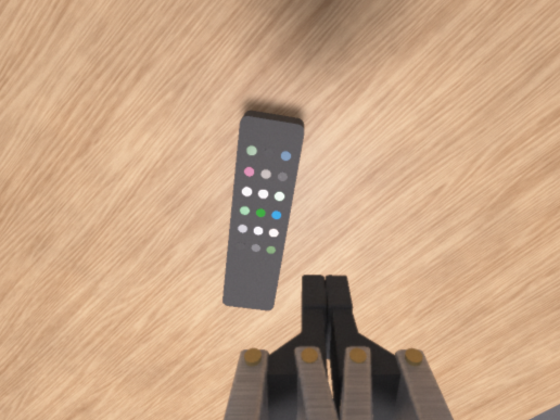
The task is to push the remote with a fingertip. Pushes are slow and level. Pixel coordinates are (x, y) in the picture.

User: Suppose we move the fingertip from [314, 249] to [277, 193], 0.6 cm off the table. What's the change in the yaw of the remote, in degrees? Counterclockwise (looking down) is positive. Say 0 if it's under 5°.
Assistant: 13
